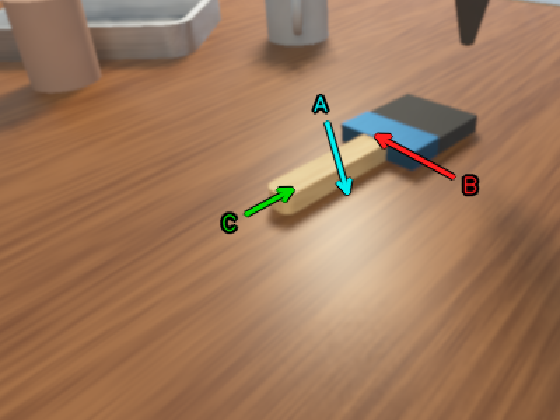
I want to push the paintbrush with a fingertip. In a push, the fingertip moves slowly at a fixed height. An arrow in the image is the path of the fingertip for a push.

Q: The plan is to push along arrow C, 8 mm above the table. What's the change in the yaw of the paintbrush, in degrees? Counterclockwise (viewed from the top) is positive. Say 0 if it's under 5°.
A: 0
